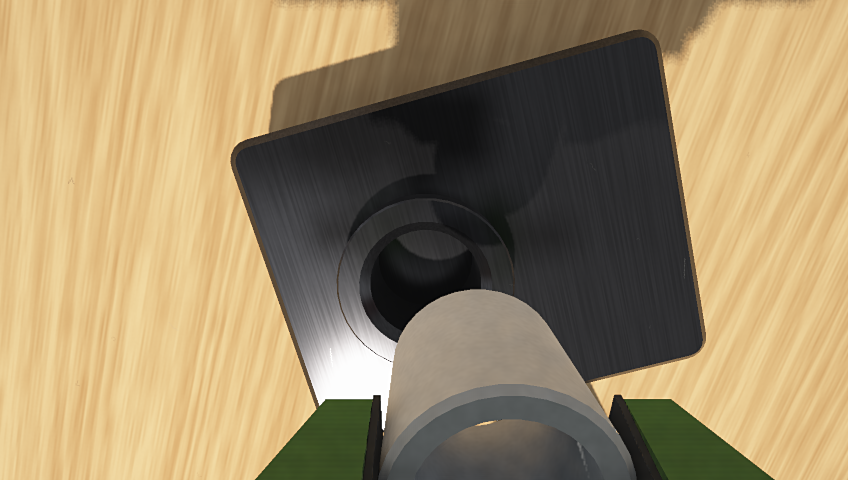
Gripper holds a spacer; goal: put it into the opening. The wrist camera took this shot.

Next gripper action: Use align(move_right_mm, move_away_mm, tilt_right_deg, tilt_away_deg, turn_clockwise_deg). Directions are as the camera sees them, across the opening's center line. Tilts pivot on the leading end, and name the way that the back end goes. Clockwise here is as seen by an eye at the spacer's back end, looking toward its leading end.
align(-6.5, -1.6, 0, 0, 0)
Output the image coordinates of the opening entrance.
[425, 287]
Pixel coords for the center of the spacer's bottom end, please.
[476, 369]
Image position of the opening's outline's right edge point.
[482, 280]
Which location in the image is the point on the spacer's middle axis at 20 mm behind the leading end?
[498, 468]
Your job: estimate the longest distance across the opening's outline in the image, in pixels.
113 px
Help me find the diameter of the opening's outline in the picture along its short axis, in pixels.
107 px
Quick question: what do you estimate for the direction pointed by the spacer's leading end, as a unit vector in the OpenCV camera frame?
[0.00, -0.21, 0.98]
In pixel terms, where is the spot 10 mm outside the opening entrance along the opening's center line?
[425, 304]
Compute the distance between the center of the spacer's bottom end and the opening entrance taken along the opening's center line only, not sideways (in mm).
33.2 mm
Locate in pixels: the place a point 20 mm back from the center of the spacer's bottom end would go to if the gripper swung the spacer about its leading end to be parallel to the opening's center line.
[498, 468]
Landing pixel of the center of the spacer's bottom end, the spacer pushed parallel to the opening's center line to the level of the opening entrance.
[458, 291]
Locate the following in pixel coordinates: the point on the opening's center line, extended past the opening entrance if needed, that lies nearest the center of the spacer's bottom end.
[426, 363]
